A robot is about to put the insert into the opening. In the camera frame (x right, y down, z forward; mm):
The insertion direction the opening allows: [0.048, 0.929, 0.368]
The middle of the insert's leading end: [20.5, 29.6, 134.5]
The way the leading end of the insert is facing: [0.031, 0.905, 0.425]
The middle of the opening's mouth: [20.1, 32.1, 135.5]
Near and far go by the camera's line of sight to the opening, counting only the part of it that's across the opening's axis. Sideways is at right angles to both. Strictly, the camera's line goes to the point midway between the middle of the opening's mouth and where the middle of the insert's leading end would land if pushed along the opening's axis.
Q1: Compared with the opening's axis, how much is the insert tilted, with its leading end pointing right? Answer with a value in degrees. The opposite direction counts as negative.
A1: -1
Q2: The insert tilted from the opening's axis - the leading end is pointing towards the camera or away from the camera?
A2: away
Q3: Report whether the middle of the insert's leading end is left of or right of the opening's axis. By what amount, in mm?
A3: right, 0.5 mm
